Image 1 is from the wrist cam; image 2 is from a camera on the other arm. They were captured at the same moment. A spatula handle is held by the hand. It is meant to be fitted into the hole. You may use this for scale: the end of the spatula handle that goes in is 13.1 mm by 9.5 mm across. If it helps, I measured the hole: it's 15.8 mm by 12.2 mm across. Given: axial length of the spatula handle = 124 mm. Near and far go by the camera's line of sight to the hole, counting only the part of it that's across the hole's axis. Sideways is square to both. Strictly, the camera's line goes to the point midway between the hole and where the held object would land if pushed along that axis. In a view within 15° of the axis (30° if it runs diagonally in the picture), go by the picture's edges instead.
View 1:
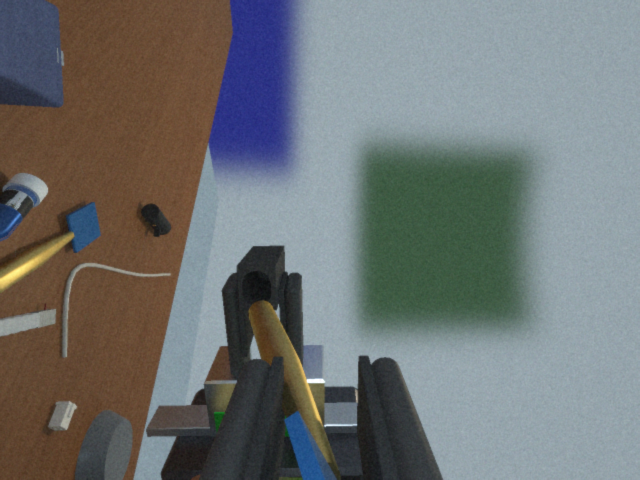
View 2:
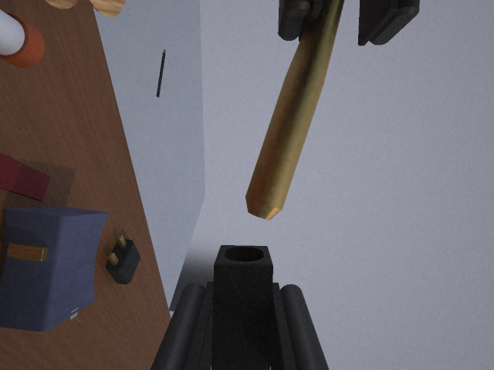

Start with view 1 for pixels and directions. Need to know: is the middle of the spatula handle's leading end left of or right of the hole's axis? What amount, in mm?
Right, 6 mm
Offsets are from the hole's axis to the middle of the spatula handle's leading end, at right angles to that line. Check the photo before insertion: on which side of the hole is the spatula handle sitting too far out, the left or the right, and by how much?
The right, 6 mm
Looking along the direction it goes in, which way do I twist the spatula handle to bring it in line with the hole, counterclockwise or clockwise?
Twist it 24.3° clockwise.
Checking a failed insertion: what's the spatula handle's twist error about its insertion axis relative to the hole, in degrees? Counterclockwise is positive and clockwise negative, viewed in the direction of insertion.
24.3°
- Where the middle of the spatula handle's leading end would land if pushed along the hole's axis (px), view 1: (266, 300)
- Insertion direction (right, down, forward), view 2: [-0.03, 1.00, 0.04]
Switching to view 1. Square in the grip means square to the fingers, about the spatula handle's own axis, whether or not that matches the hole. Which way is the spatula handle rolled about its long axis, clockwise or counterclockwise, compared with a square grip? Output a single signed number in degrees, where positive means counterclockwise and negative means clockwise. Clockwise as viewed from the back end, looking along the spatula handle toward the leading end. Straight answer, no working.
24.8
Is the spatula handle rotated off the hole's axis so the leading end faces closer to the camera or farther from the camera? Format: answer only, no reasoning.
Farther
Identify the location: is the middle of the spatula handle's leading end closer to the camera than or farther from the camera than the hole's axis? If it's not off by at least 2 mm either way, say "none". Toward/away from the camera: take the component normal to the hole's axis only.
Farther
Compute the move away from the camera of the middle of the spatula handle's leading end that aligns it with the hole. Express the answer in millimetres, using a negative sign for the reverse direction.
-3
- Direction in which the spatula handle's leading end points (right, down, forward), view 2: [-0.32, 0.95, -0.02]
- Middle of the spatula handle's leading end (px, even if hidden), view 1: (261, 312)
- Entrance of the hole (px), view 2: (244, 253)
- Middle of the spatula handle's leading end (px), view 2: (258, 216)
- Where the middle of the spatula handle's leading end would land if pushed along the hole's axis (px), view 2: (257, 259)
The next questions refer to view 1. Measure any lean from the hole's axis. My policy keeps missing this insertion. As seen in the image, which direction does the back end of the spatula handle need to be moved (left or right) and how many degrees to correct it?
Left, 14.1 degrees
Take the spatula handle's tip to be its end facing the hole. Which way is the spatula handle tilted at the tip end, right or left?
Left
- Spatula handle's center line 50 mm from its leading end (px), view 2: (313, 53)
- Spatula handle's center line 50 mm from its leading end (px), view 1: (287, 378)
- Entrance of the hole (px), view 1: (256, 288)
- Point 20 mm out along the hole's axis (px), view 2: (245, 189)
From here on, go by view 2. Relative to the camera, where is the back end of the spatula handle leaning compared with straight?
Away from the camera
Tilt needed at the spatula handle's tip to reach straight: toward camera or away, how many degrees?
Away, 3.2°
